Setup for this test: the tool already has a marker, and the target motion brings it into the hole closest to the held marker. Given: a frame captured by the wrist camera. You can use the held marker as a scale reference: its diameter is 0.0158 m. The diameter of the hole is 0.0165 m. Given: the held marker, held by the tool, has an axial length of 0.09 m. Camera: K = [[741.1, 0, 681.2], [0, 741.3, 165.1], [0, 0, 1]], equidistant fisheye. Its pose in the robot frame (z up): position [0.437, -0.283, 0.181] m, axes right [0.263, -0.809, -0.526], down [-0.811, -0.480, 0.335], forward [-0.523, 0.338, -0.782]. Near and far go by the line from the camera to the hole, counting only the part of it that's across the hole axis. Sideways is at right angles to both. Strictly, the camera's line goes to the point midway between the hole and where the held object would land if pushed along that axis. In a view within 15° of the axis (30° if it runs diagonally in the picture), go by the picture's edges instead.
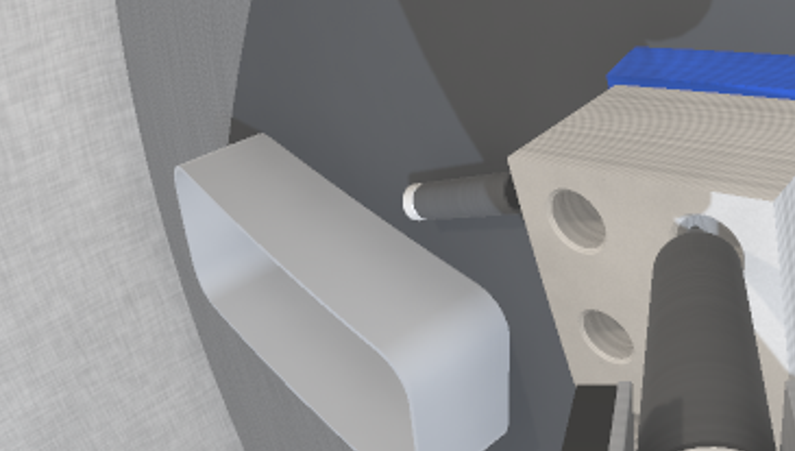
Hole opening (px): (706, 250)
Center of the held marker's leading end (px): (695, 229)
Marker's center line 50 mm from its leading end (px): (701, 352)
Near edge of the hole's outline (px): (725, 230)
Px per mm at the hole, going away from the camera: 3.2
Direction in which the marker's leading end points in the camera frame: [0.00, -0.27, 0.96]
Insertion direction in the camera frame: [0.51, -0.46, 0.73]
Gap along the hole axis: 0.0052 m
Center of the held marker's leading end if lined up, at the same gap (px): (694, 263)
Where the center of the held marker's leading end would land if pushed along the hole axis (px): (707, 216)
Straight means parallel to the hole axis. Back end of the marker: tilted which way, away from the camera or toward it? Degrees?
Toward the camera, 31°
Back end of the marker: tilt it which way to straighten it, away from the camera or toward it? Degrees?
Away from the camera, 31°
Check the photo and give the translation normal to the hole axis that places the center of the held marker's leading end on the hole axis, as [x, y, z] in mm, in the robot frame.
[-8.9, -2.0, -1.2]
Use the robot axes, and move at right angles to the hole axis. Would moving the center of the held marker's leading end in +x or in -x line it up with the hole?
-x
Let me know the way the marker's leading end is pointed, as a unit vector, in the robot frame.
[-0.29, 0.45, -0.84]
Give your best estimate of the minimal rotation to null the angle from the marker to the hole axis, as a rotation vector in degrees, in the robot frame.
[-25, -24, -4]
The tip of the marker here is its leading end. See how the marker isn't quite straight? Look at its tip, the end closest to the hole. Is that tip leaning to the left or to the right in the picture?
Left
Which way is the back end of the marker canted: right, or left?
It's canted right.
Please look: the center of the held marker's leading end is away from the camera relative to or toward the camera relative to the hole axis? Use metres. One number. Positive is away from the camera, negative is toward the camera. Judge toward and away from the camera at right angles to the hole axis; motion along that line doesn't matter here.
-0.0079
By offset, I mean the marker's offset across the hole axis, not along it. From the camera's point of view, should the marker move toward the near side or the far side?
Toward the far side.
